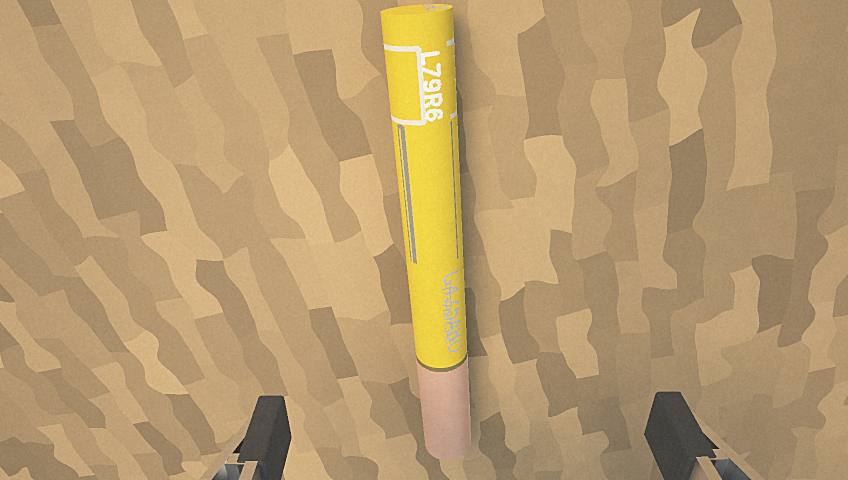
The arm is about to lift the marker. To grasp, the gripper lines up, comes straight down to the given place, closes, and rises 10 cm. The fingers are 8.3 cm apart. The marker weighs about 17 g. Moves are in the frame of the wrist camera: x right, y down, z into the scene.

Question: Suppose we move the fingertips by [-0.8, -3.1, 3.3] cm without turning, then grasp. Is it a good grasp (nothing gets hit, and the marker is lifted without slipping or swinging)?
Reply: Yes.

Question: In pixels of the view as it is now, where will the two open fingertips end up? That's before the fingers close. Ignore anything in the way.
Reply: [289, 272] and [573, 269]
